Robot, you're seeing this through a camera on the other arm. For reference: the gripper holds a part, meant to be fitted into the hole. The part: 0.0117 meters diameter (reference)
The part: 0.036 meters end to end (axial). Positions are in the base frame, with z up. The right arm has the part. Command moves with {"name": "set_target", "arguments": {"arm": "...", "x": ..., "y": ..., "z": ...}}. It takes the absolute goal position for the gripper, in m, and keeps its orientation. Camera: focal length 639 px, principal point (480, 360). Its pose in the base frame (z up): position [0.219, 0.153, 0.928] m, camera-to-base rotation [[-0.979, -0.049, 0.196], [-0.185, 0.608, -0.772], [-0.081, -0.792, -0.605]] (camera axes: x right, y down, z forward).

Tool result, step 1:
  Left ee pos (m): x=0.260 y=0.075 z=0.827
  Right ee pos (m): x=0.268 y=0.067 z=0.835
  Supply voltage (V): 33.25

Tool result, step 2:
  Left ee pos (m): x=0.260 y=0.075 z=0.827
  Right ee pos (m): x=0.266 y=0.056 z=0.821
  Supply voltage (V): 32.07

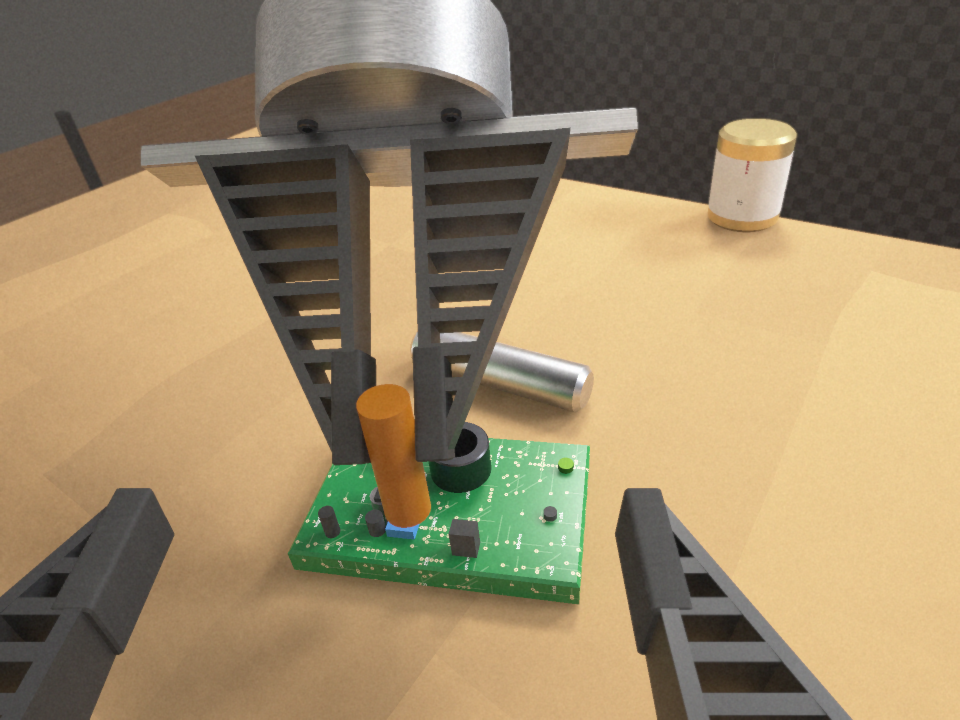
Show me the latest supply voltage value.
32.07 V

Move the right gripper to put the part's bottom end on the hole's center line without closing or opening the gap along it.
{"name": "set_target", "arguments": {"arm": "right", "x": 0.260, "y": 0.027, "z": 0.821}}

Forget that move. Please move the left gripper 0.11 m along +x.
{"name": "set_target", "arguments": {"arm": "left", "x": 0.370, "y": 0.075, "z": 0.827}}
